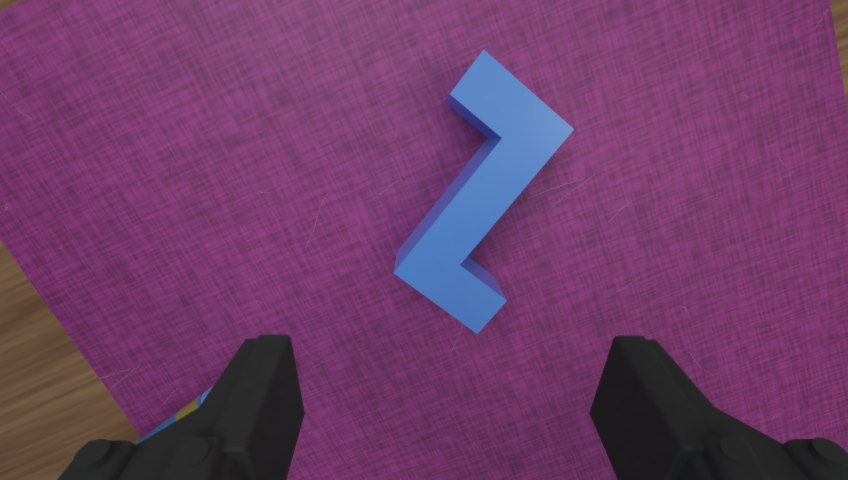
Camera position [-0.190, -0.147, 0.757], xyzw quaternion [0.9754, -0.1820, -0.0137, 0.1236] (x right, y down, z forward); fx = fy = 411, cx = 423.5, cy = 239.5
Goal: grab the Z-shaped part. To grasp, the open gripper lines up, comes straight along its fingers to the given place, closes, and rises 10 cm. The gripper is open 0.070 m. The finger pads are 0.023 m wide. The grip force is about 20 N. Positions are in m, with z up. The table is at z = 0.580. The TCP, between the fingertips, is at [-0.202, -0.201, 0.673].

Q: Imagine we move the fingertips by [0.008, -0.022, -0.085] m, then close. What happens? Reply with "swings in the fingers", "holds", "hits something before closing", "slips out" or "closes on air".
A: slips out

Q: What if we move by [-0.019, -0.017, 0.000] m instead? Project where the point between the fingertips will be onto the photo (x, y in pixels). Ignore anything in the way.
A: [399, 458]
